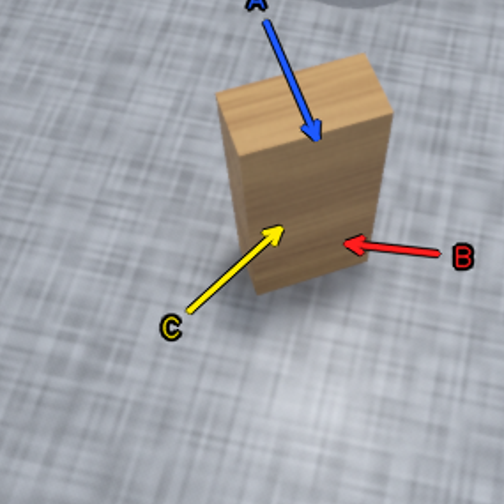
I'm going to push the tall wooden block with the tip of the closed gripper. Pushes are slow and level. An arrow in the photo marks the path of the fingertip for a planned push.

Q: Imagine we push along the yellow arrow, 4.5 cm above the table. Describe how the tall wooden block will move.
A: It slides along with almost no turn.
